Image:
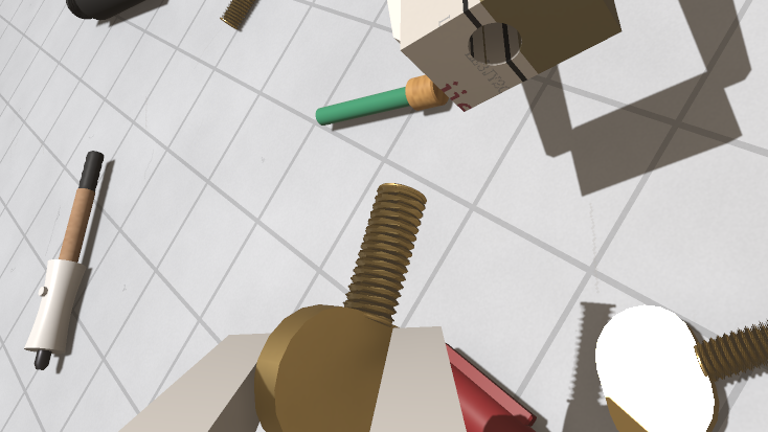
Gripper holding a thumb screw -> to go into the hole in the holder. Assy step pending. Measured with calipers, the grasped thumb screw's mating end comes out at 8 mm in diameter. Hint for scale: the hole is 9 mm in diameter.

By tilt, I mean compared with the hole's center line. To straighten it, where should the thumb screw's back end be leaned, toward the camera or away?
It should be leaned toward the camera.

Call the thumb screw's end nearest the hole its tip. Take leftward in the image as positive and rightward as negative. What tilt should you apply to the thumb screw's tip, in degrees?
15.9°

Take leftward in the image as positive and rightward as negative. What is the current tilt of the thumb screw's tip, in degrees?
-15.9°

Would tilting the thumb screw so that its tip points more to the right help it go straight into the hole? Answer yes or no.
no

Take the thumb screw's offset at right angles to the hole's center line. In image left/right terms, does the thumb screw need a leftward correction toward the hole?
No

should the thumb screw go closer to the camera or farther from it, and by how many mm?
closer to the camera, 7 mm

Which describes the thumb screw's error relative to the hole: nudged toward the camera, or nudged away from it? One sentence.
It's nudged away from the camera.

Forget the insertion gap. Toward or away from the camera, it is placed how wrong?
Too far away from the camera
